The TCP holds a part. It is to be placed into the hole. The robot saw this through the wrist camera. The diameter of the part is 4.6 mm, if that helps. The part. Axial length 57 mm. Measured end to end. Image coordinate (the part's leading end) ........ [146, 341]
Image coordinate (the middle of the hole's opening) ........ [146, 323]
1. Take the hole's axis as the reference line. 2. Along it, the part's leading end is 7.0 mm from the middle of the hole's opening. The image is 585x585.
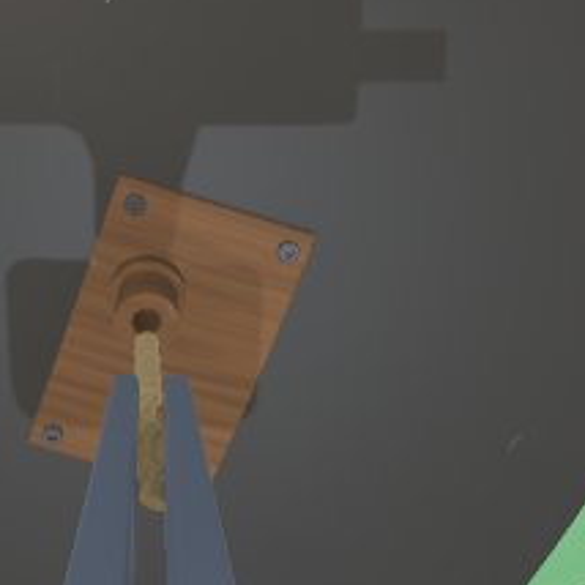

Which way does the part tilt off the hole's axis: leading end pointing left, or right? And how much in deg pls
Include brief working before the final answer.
Leading end at [146, 341]
50 mm back along its center line: [151, 475]
If it were straight, that would be at [143, 474]
The difference has a component of 8.4 px right
At about 6.91 px/mm, that's 8.4 / 6.91 = 1.2 mm
Its back end leans asin(1.2 / 50) = 1° that way, so its leading end points left
=> Left, 1°
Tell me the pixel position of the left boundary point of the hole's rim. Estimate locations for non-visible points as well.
[132, 323]
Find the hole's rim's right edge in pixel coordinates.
[160, 323]
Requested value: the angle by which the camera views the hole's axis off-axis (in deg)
23°
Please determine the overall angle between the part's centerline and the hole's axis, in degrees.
1°
